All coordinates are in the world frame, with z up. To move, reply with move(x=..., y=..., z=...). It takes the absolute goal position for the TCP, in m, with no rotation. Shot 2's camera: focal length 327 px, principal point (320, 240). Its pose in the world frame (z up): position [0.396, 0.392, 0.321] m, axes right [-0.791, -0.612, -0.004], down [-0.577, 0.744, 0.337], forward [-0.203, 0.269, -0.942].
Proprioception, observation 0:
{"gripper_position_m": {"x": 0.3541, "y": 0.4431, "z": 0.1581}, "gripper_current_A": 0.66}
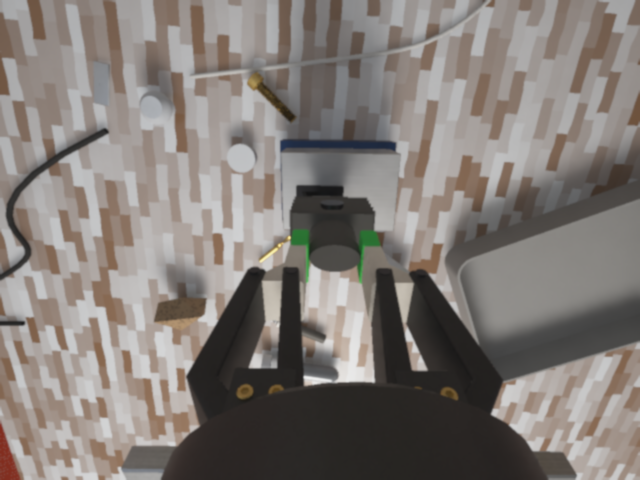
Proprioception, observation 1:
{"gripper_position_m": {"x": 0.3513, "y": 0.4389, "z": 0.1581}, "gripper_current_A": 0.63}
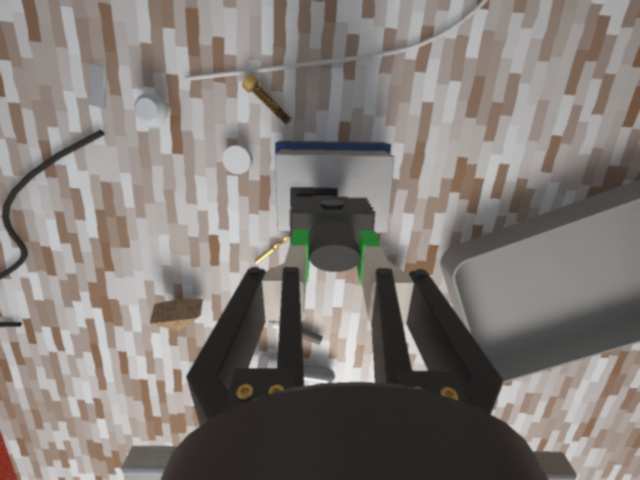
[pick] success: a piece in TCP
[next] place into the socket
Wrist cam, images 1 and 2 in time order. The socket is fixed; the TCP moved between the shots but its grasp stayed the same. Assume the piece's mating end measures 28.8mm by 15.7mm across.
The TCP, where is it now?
{"x": 0.3513, "y": 0.4389, "z": 0.1581}
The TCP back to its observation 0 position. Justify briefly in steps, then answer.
Now at {"x": 0.3513, "y": 0.4389, "z": 0.1581}
Move by {"x": 0.0028, "y": 0.0042, "z": 0.0000}
x: 0.3513 + 0.0028 = 0.3541
y: 0.4389 + 0.0042 = 0.4431
z: 0.1581 + 0.0000 = 0.1581
Final answer: move(x=0.3541, y=0.4431, z=0.1581)
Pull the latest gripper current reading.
0.63 A
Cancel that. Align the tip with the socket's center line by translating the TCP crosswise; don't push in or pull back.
move(x=0.3617, y=0.4467, z=0.1581)
